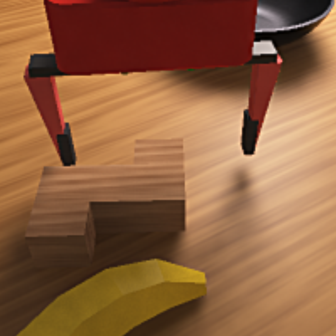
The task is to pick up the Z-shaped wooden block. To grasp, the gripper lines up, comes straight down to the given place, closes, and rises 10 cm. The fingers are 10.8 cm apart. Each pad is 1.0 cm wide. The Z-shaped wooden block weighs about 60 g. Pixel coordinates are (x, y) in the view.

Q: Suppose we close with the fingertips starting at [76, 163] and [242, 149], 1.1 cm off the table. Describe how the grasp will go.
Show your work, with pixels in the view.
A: Way in: clear.
The fingers overlap it by 1.6 cm from their tips.
Width at the pads: 2.9 cm
Once gripped, the pads press on it head-on.
Weight: about 60 g
Center of mass: [114, 198], 4.5 cm horizontally from the middle of where it's gripped
The pads can hold that.
Answer: It's held firmly, and lifts cleanly.
